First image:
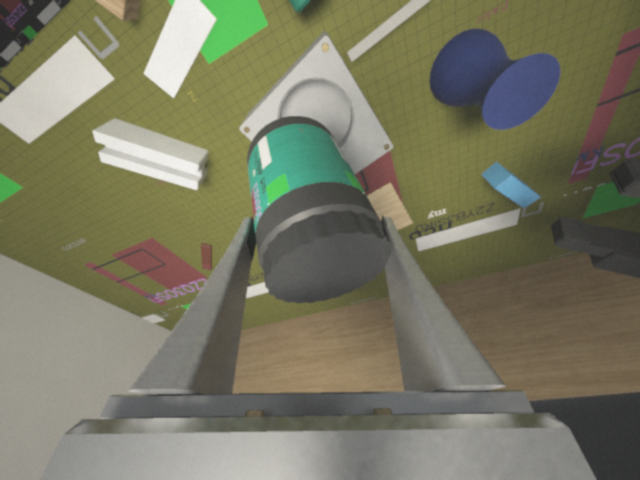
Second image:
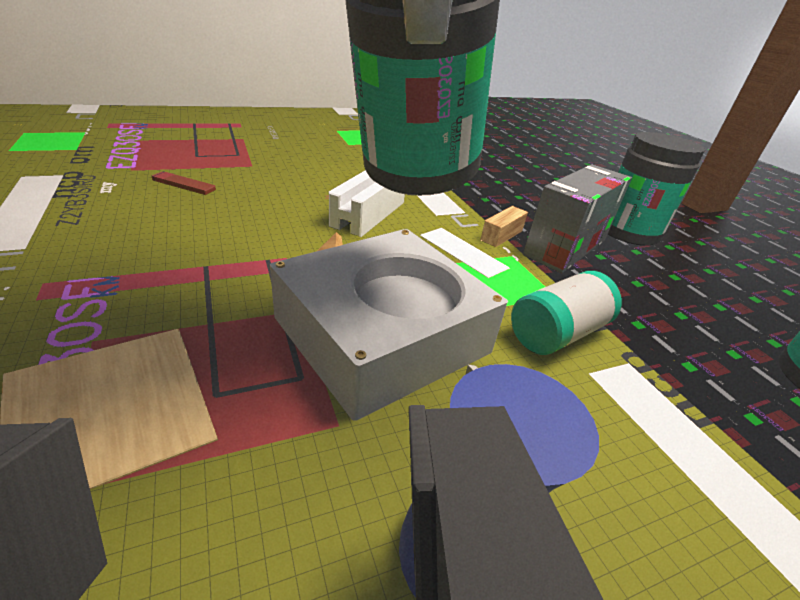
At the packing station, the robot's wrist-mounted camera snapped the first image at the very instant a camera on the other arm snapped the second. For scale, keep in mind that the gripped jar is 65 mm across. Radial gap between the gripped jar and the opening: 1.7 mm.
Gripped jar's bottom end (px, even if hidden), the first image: (293, 161)
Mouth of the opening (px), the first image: (316, 124)
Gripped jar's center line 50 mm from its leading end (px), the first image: (309, 209)
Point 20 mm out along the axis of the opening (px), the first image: (316, 132)
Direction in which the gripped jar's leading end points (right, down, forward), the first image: [-0.25, -0.77, 0.58]
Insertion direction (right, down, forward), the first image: [-0.01, -0.71, 0.70]
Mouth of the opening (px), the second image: (408, 282)
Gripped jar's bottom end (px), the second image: (421, 162)
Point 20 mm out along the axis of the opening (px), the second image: (412, 255)
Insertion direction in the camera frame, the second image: [-0.10, 0.80, 0.60]
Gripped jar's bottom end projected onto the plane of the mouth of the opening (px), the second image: (407, 268)
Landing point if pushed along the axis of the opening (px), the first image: (299, 125)
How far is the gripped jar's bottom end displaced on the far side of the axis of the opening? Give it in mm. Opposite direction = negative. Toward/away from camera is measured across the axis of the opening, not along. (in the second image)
16.0
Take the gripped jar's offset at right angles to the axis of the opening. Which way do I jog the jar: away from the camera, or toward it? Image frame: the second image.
toward
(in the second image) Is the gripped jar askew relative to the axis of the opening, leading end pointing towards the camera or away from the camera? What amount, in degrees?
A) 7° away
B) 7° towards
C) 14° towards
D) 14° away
D
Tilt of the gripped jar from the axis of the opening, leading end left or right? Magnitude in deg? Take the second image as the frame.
Right, 7°
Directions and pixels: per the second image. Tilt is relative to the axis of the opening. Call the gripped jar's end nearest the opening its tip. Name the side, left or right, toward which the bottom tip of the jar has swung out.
right
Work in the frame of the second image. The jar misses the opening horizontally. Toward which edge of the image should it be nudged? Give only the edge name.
right
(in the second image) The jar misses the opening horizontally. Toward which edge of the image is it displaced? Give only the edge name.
left
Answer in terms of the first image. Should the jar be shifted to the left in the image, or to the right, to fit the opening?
It should be shifted to the right.
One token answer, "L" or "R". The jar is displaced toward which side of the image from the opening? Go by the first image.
L
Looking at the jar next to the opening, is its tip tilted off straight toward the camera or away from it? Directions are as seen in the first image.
Its tip is tilted off toward the camera.
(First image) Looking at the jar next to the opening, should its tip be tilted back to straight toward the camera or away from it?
Its tip should be tilted back away from the camera.
